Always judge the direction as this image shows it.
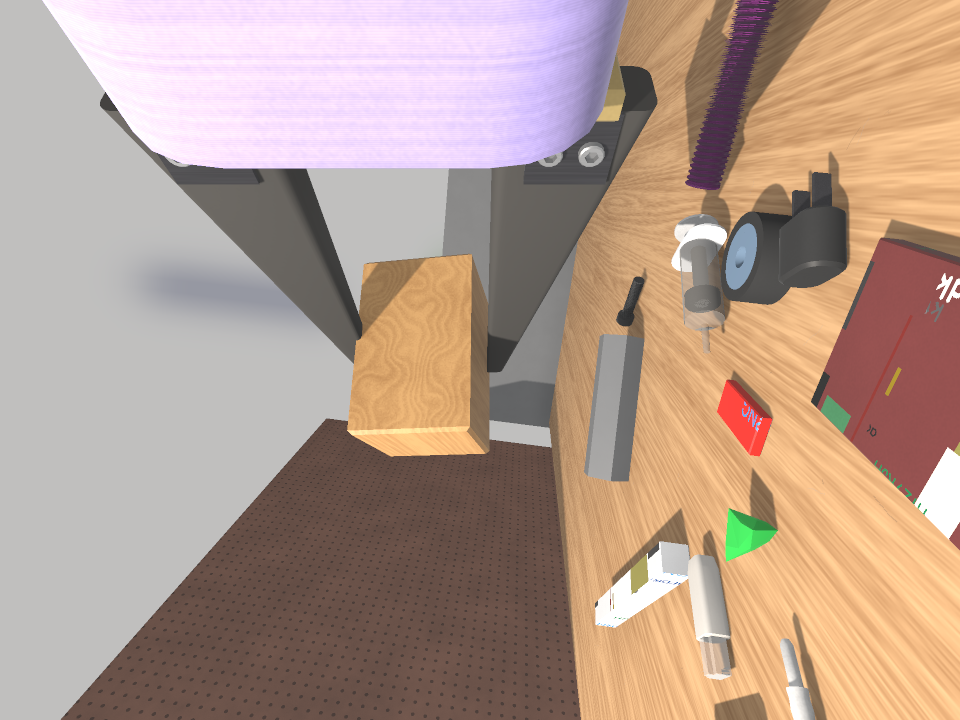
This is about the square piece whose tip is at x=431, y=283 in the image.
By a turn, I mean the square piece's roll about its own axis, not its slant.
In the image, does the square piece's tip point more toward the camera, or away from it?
away
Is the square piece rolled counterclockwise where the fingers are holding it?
yes
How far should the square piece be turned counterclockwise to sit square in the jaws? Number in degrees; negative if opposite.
-10
